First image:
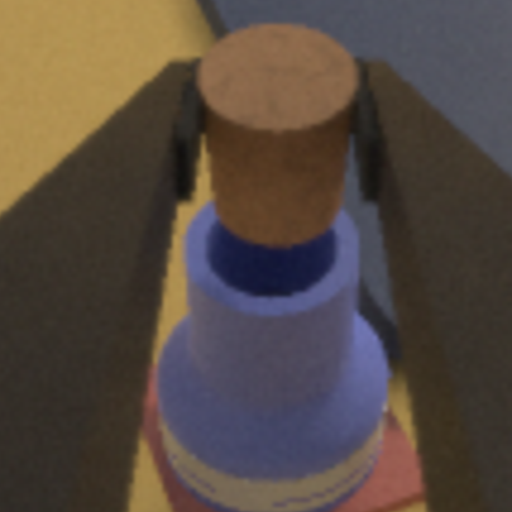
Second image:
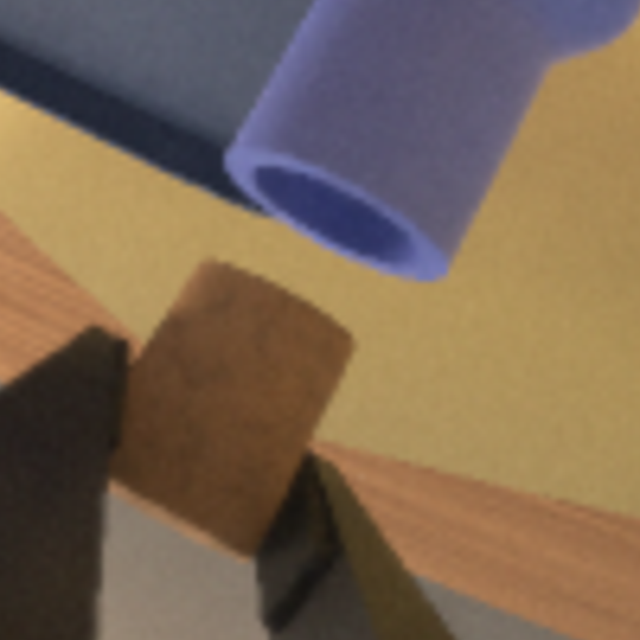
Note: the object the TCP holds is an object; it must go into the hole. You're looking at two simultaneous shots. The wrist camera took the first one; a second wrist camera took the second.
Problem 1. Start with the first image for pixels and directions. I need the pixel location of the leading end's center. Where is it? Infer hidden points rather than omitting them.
(277, 197)
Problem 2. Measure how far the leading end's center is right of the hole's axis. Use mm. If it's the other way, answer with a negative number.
1
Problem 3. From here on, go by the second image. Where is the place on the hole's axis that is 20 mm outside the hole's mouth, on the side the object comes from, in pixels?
(240, 387)
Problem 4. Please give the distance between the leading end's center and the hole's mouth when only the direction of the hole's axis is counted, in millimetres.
11
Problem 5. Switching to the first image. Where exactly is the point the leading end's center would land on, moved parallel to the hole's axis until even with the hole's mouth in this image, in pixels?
(277, 246)
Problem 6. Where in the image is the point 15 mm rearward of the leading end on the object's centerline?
(277, 123)
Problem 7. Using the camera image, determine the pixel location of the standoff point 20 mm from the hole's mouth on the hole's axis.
(271, 153)
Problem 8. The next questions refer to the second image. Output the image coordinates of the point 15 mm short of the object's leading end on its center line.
(203, 436)
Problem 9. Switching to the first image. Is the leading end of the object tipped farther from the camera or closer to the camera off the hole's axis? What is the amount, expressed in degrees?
0.0°
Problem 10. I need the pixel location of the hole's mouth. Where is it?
(271, 246)
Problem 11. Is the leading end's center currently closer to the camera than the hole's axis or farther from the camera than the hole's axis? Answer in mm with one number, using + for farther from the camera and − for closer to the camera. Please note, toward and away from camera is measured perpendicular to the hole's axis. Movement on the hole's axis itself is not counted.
0
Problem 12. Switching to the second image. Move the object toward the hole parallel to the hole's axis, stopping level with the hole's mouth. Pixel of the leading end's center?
(329, 212)
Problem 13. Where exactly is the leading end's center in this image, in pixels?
(277, 306)
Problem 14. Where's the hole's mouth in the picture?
(335, 216)
